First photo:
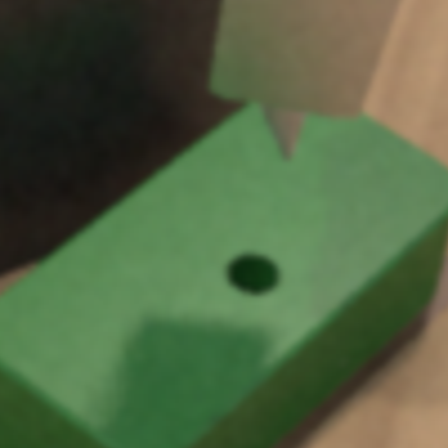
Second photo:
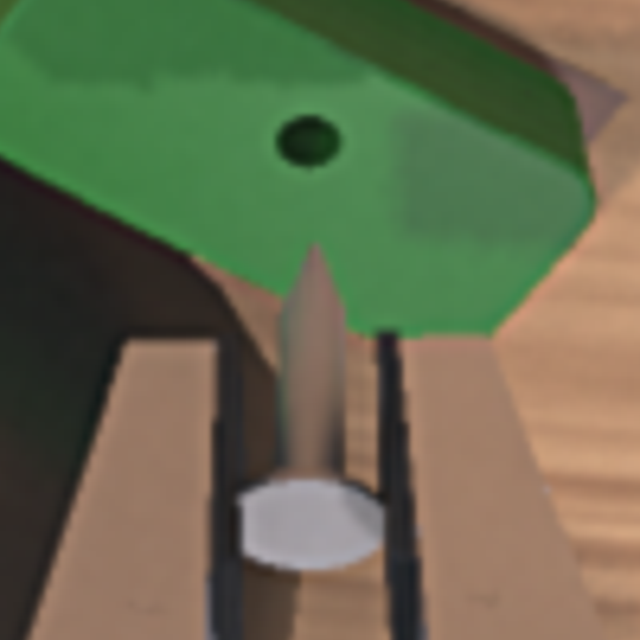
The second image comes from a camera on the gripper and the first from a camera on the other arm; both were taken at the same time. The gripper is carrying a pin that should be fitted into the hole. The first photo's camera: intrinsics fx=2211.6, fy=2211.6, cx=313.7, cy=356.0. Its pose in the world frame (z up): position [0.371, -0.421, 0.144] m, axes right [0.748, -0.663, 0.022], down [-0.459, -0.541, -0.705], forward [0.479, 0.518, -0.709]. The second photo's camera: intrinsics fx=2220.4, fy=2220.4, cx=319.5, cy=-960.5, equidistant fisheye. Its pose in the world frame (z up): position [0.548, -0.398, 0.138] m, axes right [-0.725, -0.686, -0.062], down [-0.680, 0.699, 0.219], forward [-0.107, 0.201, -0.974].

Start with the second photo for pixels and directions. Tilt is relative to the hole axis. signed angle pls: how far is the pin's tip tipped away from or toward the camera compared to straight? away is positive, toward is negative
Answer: -9°

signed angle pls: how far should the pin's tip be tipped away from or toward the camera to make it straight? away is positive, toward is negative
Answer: +9°

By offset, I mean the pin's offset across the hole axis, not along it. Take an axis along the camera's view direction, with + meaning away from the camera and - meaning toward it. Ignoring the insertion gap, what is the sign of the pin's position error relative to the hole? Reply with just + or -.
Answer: -

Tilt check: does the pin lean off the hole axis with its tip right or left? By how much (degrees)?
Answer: right, 2 degrees
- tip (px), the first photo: x=287, y=159
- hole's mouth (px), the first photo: x=253, y=273
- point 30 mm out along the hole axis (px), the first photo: x=289, y=38
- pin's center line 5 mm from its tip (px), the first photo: x=285, y=117
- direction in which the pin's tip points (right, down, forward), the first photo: [0.03, 0.68, 0.74]
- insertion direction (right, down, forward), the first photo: [-0.12, 0.64, 0.76]
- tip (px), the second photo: x=315, y=246
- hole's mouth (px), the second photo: x=308, y=141
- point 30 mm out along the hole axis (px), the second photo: x=310, y=378
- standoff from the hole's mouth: 16 mm
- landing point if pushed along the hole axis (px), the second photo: x=313, y=127
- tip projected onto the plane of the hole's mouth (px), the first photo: x=267, y=279

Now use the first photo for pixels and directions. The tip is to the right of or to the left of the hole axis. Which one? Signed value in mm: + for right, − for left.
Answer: 1

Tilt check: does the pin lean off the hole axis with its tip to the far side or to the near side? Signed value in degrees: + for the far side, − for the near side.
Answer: -1
